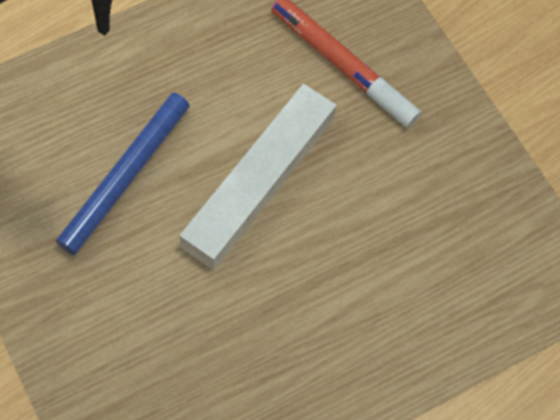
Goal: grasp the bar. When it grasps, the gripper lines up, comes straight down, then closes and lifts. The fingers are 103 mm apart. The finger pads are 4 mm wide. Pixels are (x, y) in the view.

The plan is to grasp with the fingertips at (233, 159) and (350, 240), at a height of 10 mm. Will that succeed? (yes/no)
yes
